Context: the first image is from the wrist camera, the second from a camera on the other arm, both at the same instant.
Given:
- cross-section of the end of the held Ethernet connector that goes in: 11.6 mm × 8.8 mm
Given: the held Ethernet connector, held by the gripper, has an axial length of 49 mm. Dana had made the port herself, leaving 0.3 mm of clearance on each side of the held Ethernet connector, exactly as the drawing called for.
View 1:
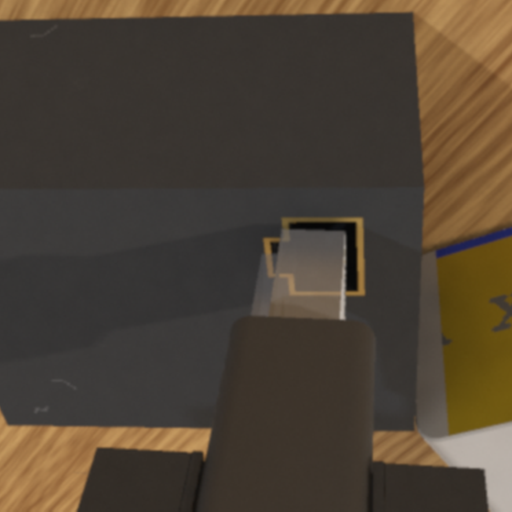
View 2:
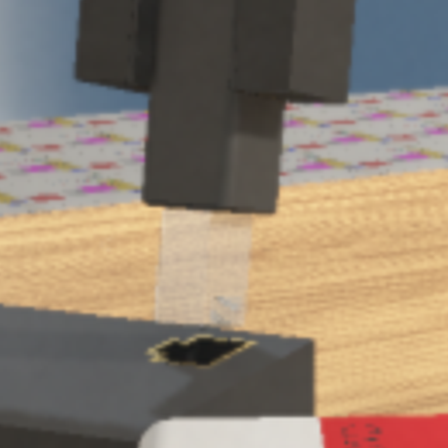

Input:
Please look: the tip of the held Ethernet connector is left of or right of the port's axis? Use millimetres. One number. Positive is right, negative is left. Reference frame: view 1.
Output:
-1.1
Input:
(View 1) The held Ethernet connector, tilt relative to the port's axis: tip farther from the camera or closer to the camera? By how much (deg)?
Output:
13 deg farther
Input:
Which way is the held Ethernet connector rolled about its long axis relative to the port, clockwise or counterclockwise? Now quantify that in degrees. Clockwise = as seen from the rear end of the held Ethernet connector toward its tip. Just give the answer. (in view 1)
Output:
2 deg clockwise
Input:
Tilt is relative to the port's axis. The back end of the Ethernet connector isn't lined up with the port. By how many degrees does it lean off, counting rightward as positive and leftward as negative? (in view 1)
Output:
-2°
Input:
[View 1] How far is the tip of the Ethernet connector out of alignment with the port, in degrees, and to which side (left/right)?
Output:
2 degrees, right
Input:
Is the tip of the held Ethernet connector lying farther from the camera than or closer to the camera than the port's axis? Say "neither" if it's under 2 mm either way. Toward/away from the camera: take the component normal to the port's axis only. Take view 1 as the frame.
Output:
neither
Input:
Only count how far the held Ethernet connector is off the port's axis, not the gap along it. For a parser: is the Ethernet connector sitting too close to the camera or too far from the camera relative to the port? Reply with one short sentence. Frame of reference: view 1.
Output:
It is too close to the camera.
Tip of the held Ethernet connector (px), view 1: (314, 272)
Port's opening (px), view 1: (324, 257)
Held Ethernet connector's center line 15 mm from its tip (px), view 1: (303, 376)
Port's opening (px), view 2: (203, 351)
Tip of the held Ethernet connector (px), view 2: (200, 326)
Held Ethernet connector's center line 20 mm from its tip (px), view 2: (212, 172)
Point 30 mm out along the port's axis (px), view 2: (202, 121)
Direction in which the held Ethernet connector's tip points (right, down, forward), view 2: [-0.07, 1.00, -0.02]
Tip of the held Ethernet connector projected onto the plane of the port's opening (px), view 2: (200, 348)
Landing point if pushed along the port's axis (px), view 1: (315, 250)
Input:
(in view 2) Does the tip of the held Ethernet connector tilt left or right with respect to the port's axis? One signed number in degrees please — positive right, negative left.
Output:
-5
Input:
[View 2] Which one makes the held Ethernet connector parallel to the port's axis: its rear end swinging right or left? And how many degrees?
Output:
5 deg left
